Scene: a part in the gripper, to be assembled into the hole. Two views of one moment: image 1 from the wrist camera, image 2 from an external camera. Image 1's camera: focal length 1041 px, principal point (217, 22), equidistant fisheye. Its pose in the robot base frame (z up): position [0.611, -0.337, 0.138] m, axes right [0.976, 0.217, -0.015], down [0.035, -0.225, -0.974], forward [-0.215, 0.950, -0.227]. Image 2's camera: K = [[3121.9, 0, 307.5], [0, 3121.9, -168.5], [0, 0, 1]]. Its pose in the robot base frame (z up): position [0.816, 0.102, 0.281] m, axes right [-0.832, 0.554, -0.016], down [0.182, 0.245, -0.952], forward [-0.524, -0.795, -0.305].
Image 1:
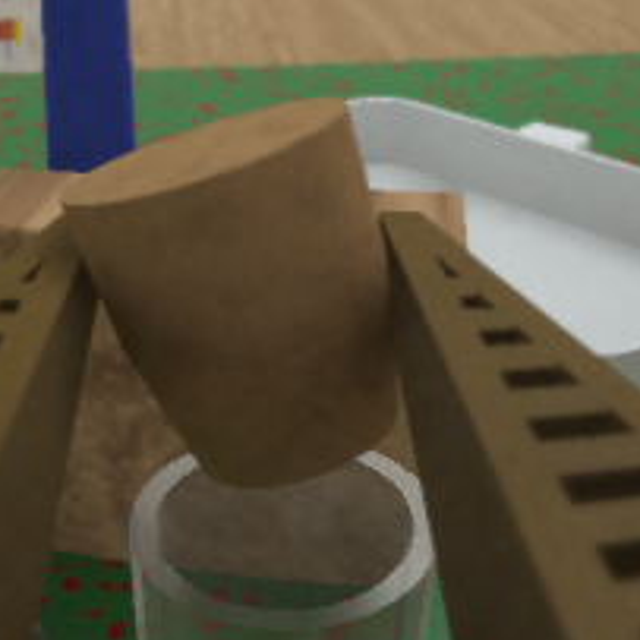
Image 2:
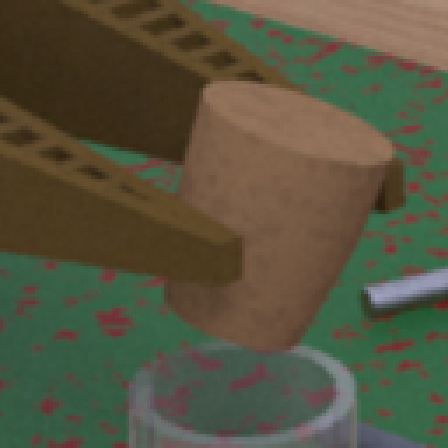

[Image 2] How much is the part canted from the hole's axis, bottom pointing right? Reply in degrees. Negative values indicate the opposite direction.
-19
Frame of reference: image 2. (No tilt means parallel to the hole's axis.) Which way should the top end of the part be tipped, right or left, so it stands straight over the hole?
It should be tipped left.
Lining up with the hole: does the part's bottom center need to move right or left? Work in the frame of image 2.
right
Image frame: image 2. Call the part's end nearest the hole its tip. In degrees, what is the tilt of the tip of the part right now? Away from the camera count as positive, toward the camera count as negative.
-6°
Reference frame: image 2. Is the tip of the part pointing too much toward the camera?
Yes
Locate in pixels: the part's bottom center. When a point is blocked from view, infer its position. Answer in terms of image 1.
(299, 432)
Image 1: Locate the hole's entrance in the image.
(284, 521)
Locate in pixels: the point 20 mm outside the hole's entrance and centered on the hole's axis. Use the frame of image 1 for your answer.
(287, 369)
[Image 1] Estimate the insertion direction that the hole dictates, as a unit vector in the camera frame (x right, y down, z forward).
[0.02, 0.97, 0.23]
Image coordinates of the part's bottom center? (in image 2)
(232, 317)
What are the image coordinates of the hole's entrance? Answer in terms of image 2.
(242, 391)
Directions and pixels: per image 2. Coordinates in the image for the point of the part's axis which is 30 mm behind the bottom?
(296, 129)
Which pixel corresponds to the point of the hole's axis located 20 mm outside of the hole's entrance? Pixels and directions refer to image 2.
(239, 267)
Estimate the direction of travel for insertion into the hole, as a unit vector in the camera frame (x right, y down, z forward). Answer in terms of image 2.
[0.02, 0.95, 0.30]
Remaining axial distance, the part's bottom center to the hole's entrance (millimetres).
12.4 mm
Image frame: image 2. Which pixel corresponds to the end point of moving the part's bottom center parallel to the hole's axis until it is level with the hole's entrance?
(234, 393)
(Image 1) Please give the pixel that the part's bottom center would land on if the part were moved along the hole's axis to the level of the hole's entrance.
(296, 522)
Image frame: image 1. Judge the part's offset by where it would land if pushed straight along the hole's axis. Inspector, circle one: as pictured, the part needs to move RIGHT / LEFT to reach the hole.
Left
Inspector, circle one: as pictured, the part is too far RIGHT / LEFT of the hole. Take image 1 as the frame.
Right
